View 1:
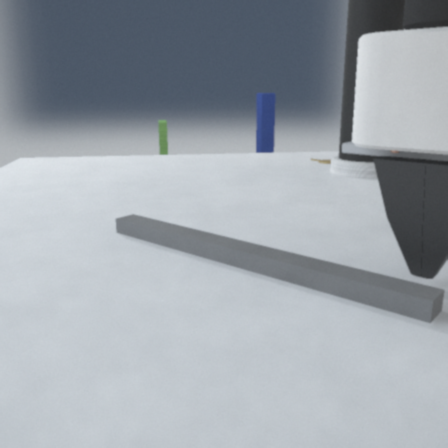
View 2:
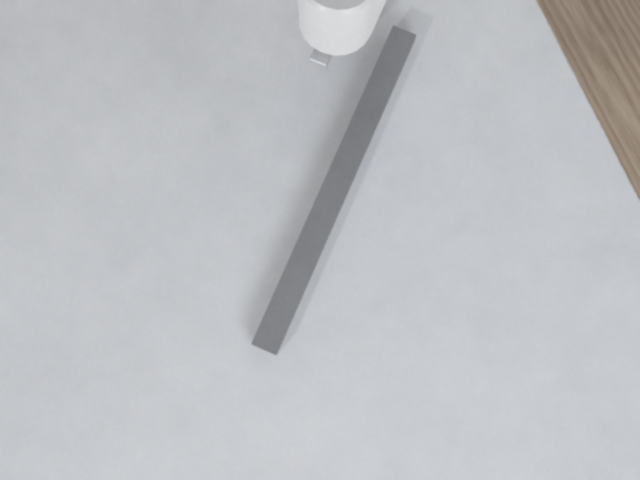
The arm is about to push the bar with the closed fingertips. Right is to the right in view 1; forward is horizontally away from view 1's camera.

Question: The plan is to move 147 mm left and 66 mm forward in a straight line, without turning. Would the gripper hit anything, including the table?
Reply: Yes
